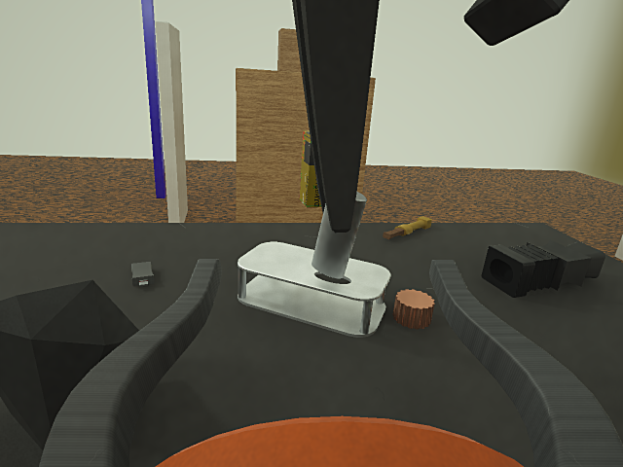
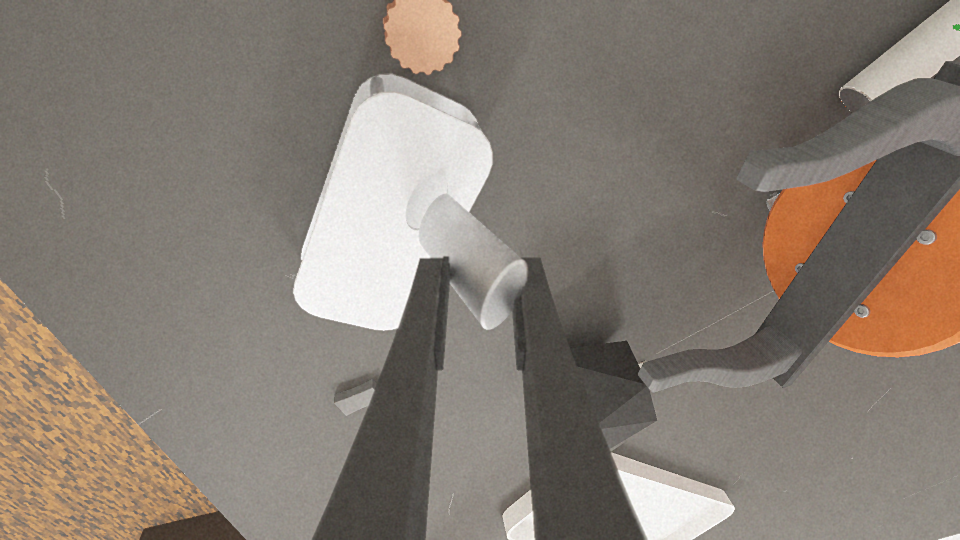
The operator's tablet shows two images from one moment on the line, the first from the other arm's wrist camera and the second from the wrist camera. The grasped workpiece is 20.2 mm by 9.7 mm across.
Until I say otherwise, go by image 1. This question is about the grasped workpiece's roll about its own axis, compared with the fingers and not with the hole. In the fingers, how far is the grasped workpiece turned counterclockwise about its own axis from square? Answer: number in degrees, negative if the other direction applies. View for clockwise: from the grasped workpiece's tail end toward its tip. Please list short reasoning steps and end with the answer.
Across its tip, its midline runs from [313, 264] to [341, 277]
Square in the fingers, that would run from [311, 268] to [342, 272]
So it's rolled about 28° clockwise
Answer: -28

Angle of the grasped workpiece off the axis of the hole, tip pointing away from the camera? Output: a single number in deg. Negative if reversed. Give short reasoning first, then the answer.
If it were straight, the grasped workpiece would be seen about 63° from end-on
It's seen about 51° from end-on
Its tail end leans 63 - 51 = 12° towards the camera, so its tip points away from the camera
Answer: 12

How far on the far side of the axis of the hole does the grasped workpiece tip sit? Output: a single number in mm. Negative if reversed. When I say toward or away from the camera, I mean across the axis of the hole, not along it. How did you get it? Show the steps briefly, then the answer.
Image 1: tip at [327, 270], hole at [332, 277]
Image 2: tip at [435, 220], hole at [426, 203]
Let g be the gap along the axis, d the offset away from image 1's camera, and s the offset to the right in image 1
s ≈ -3.5 mm
In image 1 it looks 3.6 mm out along the axis: 0.89 g + 0.46 d = 3.6
In image 2 it looks 1.7 mm across the axis (right is positive): -0.96 d + 0.27 s = 1.7
Solving: g = 5.5 mm, d = -2.8 mm
Answer: -2.8

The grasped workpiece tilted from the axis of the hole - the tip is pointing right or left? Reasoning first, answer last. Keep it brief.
Tip at [327, 270]
20 mm back along its center line: [334, 242]
If it were straight, that would be at [330, 238]
The difference has a component of 5.0 px right
At about 1.83 px/mm, that's 5.0 / 1.83 = 2.7 mm
Its tail end leans asin(2.7 / 20) = 8° that way, so its tip points left
Answer: left
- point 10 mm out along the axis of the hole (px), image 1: [334, 262]
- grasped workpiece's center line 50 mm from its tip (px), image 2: [501, 292]
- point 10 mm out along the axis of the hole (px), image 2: [429, 217]
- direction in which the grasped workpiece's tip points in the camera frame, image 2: [-0.41, -0.45, 0.79]
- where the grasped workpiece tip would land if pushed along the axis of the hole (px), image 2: [433, 212]
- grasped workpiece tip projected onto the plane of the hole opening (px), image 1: [326, 279]
